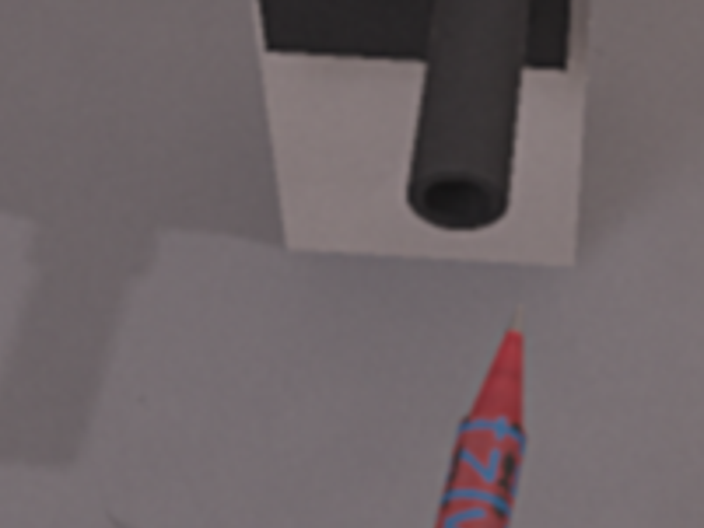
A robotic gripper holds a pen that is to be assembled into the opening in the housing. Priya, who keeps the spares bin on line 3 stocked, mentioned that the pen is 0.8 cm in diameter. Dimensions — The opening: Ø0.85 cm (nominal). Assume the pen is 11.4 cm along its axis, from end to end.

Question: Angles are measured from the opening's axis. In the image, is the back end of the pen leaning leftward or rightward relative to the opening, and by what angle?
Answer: Leftward, 6°
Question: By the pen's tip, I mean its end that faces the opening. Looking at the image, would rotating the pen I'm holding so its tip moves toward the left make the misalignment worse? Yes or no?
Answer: No
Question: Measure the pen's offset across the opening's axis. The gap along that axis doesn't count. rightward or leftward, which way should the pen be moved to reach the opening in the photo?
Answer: leftward
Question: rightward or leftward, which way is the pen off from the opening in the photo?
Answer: rightward
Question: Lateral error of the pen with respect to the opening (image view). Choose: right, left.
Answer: Right
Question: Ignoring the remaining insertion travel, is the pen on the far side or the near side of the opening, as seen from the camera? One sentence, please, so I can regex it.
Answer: It is on the far side.
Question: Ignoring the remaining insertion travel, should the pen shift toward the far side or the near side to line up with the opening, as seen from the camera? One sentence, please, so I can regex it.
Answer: It should shift toward the near side.
